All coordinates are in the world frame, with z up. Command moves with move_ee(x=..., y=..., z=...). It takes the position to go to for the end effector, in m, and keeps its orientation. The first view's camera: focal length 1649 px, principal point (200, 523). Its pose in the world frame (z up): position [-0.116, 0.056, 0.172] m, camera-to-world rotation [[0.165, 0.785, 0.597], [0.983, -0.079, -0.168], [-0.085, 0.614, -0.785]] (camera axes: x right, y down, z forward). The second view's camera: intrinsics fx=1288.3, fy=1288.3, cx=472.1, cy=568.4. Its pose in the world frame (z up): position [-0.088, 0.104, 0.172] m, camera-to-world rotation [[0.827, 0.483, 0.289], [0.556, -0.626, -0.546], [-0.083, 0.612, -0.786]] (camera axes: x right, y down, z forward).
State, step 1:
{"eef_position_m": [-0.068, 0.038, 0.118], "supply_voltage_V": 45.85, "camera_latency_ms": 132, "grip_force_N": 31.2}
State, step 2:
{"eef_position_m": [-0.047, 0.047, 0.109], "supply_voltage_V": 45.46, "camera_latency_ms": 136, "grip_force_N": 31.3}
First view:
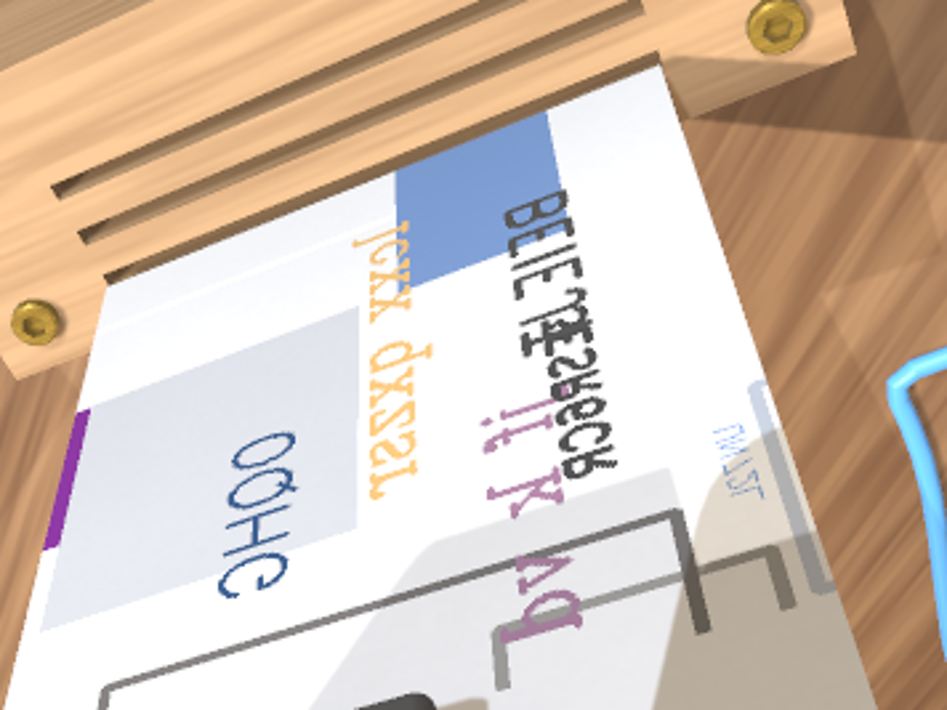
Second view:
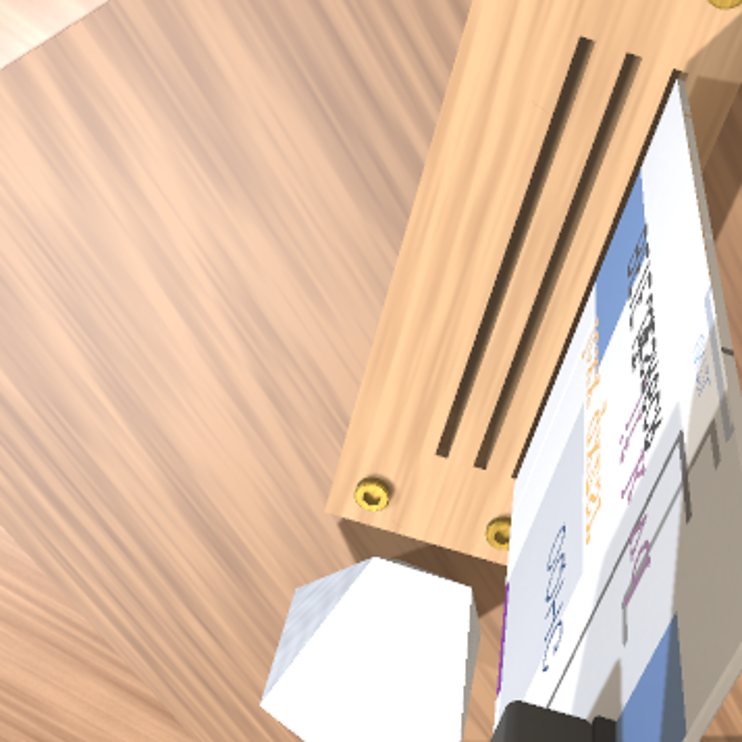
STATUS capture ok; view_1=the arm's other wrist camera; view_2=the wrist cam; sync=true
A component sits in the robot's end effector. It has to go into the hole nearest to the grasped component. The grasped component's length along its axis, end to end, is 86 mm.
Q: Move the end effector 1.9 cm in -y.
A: move_ee(x=-0.047, y=0.028, z=0.109)

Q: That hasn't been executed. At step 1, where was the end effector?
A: [-0.068, 0.038, 0.118]
